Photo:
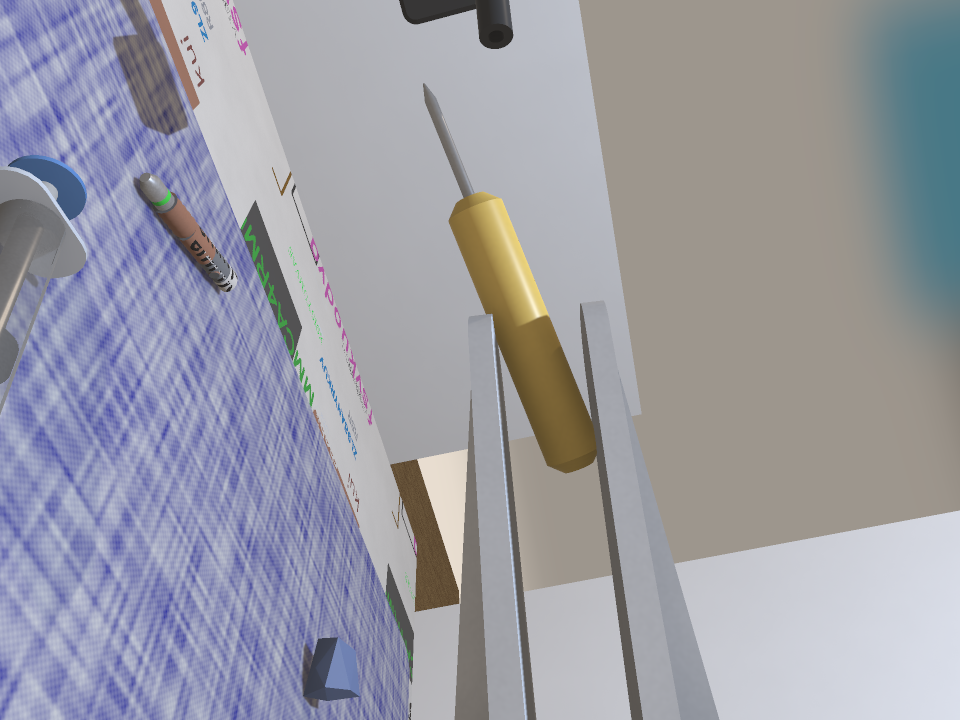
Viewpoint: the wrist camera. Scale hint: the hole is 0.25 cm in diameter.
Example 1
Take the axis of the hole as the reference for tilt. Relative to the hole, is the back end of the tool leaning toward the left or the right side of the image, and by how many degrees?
Toward the right side, 17.0 degrees

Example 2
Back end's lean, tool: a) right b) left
a

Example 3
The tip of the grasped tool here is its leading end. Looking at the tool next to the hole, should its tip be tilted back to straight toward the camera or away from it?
Its tip should be tilted back away from the camera.

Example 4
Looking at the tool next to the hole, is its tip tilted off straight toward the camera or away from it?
Its tip is tilted off toward the camera.

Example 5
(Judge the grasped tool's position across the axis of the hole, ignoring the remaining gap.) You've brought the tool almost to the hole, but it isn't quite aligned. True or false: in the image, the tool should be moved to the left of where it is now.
False

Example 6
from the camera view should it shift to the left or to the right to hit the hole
to the right
